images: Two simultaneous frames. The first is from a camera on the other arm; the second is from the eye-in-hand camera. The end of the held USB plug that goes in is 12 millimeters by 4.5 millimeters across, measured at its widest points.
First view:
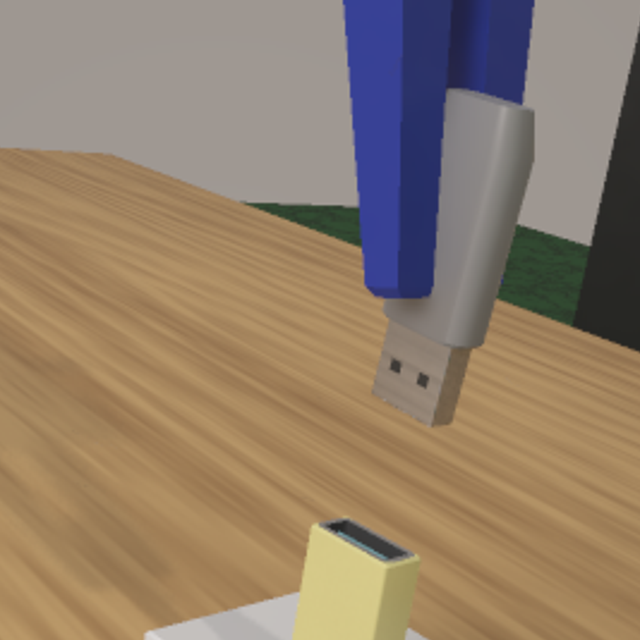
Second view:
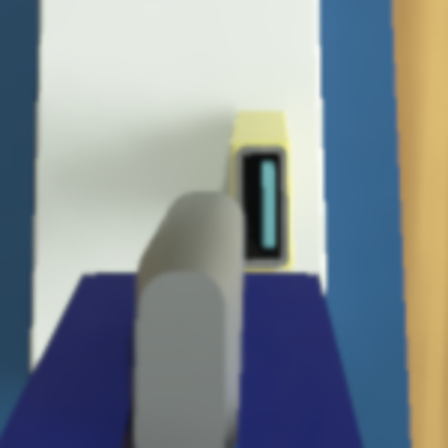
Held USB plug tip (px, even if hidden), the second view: [209, 256]
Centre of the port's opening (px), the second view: [262, 205]
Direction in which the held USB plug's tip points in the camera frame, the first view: [-0.18, 0.92, 0.34]
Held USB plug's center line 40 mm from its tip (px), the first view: [483, 129]
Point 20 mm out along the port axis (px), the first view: [390, 406]
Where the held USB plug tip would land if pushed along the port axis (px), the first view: [387, 530]
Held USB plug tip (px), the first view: [410, 409]

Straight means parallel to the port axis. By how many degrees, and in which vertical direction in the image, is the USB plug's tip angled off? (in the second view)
5° down

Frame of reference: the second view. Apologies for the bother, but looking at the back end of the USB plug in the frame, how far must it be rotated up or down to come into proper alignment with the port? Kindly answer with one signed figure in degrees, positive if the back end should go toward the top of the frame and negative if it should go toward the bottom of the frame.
-5°
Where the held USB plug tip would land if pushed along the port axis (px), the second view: [216, 215]
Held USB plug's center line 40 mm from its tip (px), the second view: [184, 356]
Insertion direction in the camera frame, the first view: [-0.14, 0.95, 0.28]
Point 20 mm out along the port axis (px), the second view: [262, 247]
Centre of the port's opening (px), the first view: [365, 539]
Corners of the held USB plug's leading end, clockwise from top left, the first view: [369, 393], [391, 391], [452, 425], [430, 428]

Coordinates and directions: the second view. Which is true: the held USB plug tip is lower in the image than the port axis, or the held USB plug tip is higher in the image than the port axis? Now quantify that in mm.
Lower, 1.1 mm

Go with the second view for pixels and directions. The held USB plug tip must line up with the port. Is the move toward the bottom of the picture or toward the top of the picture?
Up

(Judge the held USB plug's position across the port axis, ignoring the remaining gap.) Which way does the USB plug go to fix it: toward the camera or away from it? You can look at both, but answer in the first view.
Toward the camera, 5.0 mm.

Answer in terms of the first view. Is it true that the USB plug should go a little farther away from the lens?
No
